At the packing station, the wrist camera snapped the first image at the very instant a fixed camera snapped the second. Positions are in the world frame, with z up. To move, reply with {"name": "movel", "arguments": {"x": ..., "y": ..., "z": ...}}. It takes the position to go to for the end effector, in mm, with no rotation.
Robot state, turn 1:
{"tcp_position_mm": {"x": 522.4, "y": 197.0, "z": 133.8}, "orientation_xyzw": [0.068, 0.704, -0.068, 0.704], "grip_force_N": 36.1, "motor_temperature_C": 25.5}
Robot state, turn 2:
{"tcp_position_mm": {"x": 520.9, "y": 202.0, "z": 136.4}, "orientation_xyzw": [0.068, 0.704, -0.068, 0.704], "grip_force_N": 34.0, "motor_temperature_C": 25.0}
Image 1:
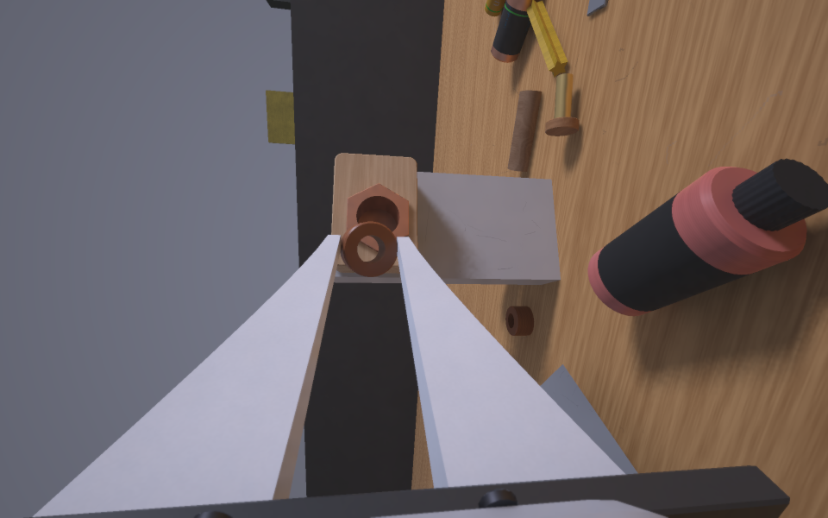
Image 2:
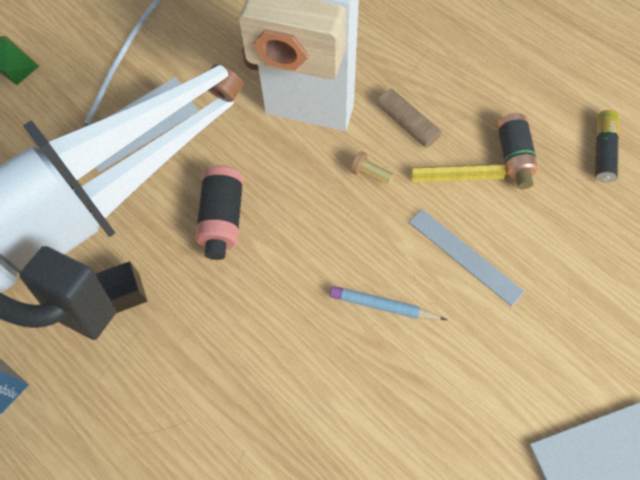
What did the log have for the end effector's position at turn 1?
{"x": 522.4, "y": 197.0, "z": 133.8}
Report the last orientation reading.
[0.068, 0.704, -0.068, 0.704]
